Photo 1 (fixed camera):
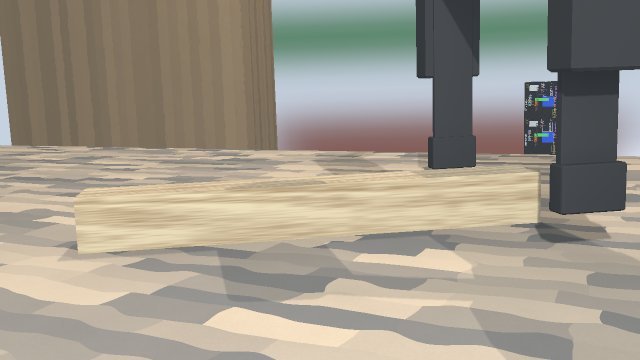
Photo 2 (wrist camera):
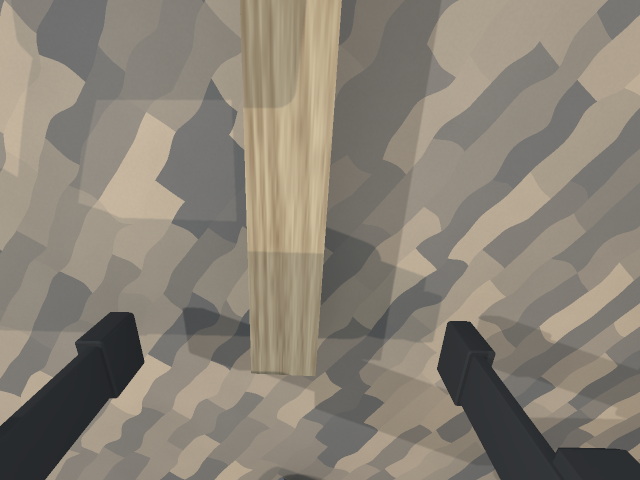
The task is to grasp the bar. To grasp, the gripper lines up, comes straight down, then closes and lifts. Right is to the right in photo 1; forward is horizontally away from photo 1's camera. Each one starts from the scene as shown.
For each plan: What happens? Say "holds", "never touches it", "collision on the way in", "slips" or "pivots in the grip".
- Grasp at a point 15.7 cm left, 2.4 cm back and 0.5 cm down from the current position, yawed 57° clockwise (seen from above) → slips
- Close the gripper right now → holds
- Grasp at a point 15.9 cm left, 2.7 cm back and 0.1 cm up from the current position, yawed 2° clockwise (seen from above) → holds
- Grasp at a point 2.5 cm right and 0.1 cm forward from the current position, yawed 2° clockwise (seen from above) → never touches it
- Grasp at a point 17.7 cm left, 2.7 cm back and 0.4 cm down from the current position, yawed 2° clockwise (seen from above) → never touches it
